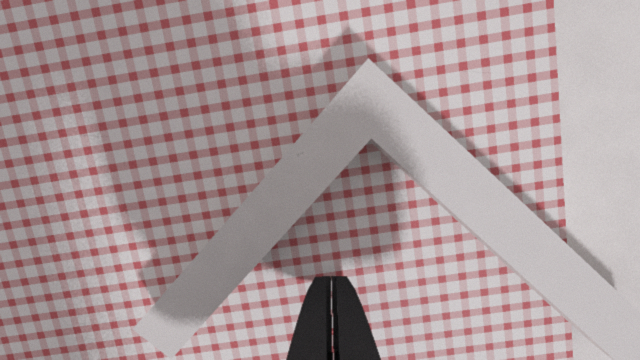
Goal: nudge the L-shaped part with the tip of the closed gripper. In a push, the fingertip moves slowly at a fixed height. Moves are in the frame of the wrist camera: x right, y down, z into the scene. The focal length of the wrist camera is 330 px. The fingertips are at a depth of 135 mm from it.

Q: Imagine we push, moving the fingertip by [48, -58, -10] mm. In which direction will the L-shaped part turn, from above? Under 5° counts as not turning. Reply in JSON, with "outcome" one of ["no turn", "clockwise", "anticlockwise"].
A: {"outcome": "no turn"}

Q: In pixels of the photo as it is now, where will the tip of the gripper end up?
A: [459, 137]
